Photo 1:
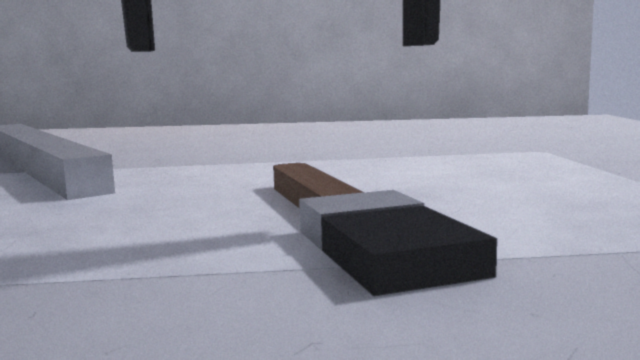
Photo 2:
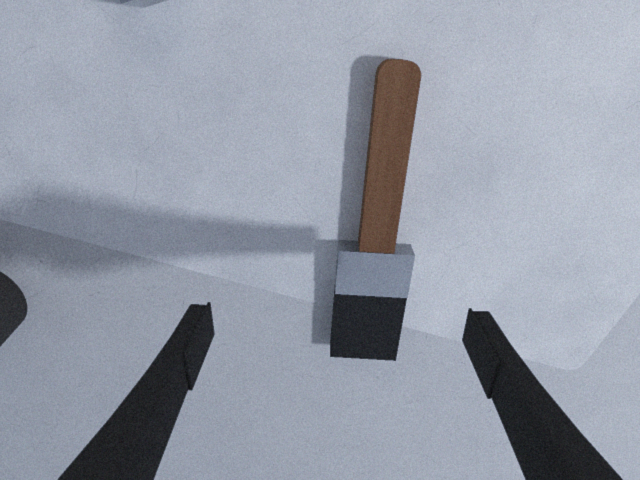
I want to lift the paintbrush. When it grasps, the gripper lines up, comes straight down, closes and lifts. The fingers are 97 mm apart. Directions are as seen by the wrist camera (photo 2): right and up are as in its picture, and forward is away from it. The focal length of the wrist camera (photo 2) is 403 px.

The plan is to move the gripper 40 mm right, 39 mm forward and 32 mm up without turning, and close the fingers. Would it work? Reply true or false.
false
